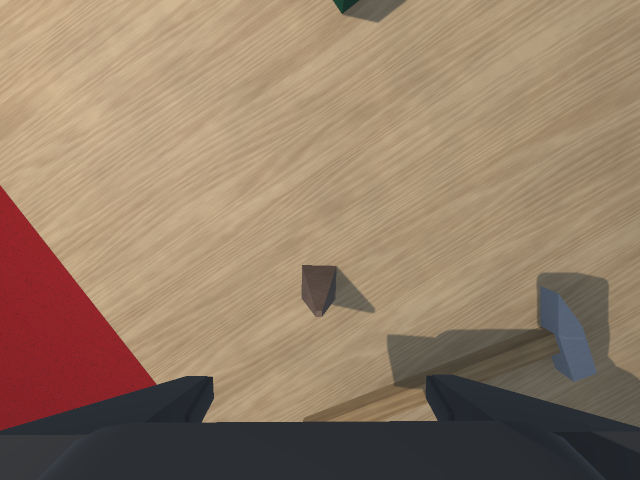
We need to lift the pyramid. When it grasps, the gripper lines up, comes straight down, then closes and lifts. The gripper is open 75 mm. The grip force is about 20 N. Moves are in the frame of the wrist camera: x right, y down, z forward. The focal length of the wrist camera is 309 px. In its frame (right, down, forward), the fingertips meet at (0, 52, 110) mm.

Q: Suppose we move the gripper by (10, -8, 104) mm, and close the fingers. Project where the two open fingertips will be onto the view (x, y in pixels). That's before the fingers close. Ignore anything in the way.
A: (279, 303) and (388, 303)

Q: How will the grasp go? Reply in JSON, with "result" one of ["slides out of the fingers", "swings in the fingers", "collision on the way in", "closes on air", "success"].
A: {"result": "success"}
